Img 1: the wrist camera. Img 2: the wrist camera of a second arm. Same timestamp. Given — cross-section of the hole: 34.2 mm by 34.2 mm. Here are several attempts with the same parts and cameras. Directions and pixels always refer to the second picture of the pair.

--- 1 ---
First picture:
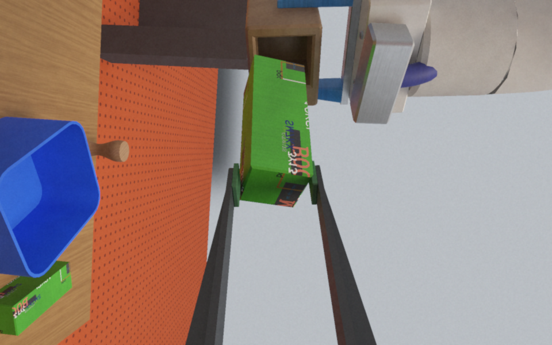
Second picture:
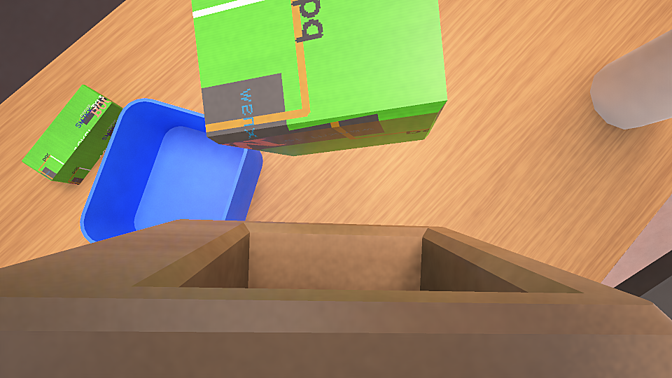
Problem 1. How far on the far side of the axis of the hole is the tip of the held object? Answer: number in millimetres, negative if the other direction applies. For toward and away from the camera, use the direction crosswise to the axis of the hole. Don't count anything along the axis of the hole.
7.1

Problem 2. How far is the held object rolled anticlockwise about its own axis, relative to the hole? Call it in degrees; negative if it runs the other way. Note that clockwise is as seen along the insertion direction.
-17

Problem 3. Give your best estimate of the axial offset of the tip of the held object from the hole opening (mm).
15.4 mm

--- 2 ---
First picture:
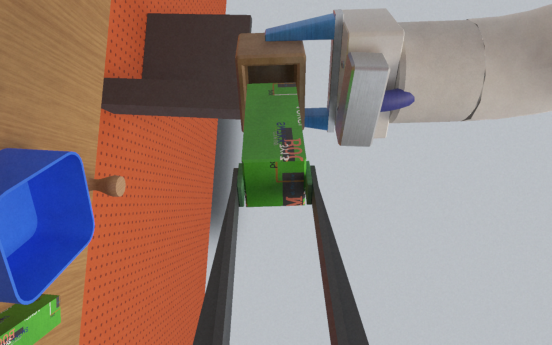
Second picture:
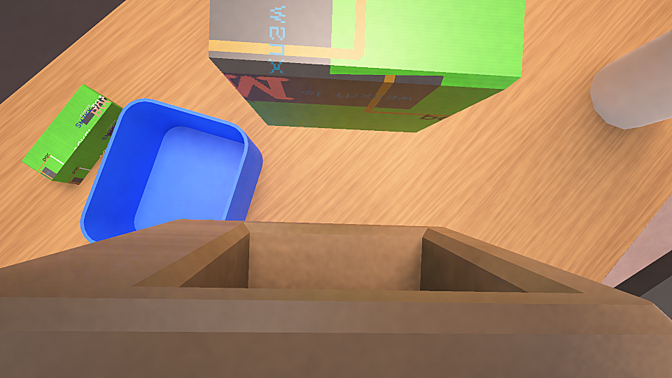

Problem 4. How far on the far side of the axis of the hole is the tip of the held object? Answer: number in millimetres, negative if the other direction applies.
0.0

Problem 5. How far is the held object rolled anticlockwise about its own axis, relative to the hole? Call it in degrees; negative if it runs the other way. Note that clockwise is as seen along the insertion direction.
0

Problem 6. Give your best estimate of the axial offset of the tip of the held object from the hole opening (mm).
18.6 mm

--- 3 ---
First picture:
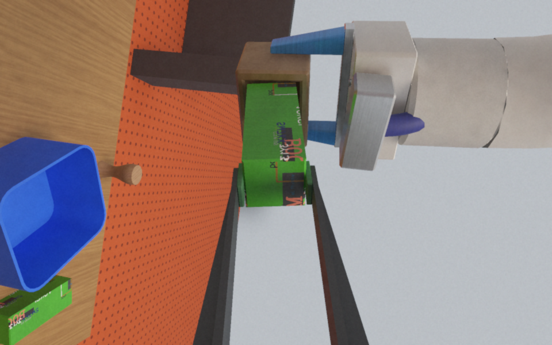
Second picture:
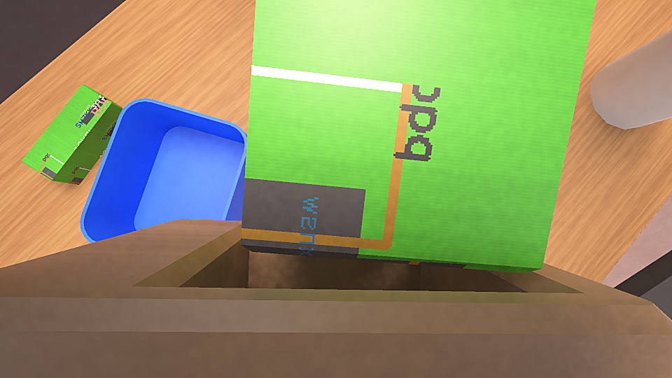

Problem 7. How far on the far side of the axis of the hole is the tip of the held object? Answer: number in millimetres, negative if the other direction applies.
0.6

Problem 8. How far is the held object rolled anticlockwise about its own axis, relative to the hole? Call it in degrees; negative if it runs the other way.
0

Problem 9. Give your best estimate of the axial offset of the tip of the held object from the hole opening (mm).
2.5 mm

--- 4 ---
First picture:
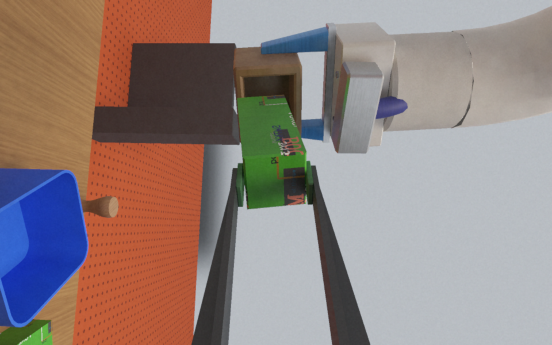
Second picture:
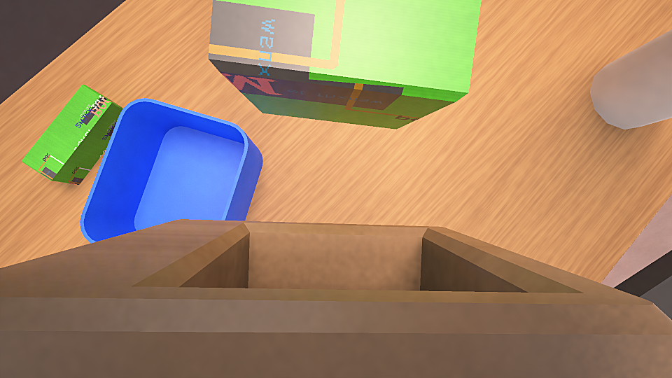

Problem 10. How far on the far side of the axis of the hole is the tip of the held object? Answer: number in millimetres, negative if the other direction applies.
5.8

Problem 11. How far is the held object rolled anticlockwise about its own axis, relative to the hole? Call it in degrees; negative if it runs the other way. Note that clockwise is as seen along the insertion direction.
0

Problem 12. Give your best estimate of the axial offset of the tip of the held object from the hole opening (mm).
20.4 mm

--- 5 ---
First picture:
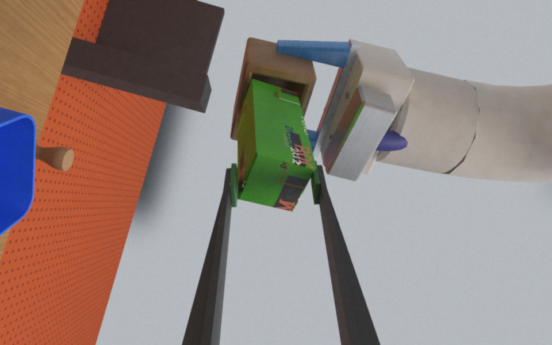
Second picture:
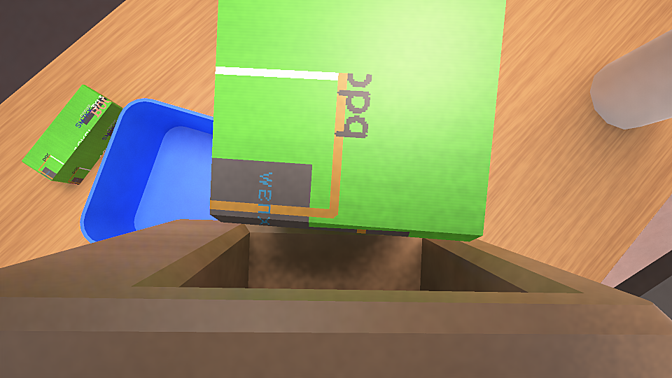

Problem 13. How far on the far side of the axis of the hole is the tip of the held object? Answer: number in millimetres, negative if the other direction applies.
4.1

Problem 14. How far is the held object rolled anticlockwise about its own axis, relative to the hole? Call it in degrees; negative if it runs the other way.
-7

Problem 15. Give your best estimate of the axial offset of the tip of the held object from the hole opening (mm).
3.8 mm
